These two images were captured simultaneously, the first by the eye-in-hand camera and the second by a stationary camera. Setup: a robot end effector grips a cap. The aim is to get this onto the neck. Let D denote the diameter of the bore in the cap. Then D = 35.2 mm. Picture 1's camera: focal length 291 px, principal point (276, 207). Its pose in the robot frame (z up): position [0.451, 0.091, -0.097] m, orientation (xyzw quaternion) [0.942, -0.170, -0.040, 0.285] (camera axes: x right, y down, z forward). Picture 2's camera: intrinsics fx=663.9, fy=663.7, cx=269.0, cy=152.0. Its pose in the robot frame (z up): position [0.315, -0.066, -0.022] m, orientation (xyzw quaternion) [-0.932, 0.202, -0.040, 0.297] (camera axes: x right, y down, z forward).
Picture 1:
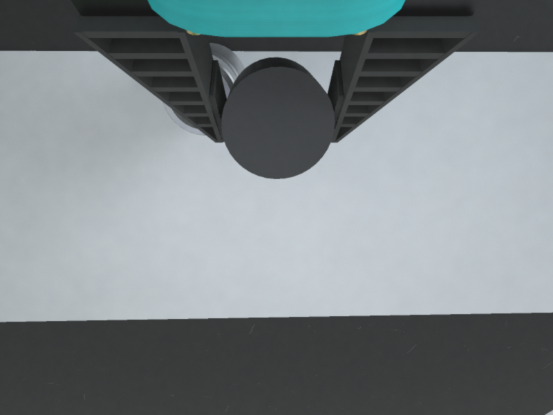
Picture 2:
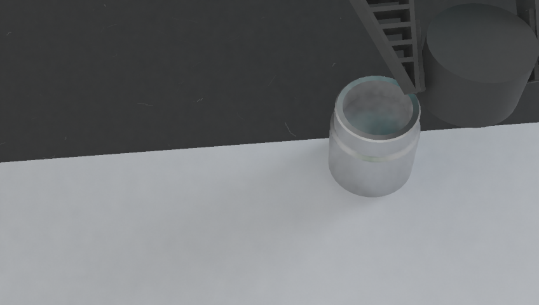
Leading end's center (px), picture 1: (275, 109)
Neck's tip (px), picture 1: (199, 98)
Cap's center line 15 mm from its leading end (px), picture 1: (277, 120)
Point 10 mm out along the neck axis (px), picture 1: (195, 104)
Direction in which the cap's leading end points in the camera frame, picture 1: [-0.05, -0.55, 0.83]
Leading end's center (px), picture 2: (466, 88)
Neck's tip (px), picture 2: (377, 106)
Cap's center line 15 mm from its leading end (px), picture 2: (475, 61)
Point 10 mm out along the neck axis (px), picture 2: (379, 90)
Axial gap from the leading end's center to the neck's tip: 10 mm
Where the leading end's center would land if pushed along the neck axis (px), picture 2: (461, 104)
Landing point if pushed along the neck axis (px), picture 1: (274, 103)
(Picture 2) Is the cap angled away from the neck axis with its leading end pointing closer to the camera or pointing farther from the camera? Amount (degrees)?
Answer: 1° closer
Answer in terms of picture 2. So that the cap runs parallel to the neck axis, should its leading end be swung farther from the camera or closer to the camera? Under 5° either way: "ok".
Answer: ok
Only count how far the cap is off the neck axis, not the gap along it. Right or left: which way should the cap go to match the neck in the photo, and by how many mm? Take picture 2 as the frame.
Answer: Left, 32 mm
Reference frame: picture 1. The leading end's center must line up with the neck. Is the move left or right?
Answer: Left
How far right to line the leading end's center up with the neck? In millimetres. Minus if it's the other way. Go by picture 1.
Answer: -33
